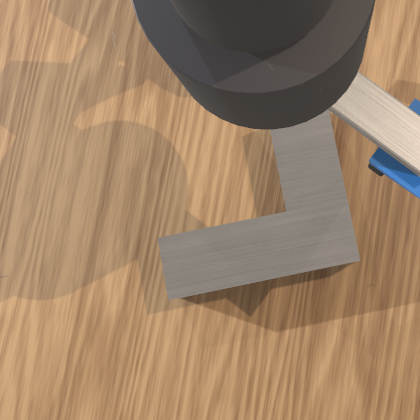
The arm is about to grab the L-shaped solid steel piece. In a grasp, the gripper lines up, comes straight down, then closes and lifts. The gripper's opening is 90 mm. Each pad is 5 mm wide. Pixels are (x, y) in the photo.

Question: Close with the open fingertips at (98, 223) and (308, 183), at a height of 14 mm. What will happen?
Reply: A finger hits the L-shaped solid steel piece on the way in.
